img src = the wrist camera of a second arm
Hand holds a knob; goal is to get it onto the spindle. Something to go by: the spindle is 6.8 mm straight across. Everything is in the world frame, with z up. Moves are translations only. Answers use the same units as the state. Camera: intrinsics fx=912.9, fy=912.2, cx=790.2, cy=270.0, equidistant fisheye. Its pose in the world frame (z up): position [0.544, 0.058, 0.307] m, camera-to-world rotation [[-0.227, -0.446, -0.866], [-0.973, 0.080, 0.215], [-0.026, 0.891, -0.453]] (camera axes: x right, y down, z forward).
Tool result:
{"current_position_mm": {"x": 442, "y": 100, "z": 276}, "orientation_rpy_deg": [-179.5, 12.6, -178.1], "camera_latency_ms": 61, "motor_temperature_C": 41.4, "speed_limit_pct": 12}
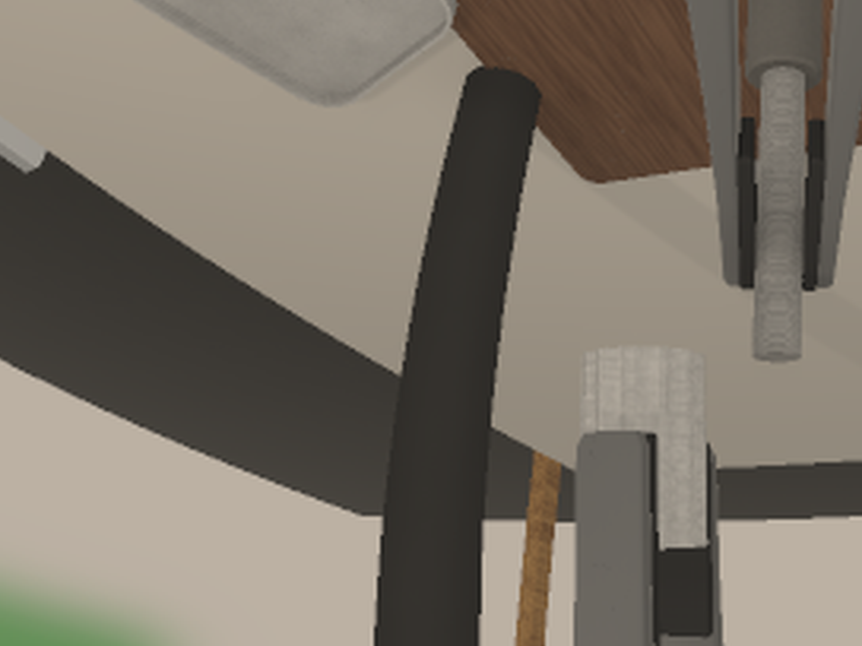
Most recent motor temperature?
41.4 C
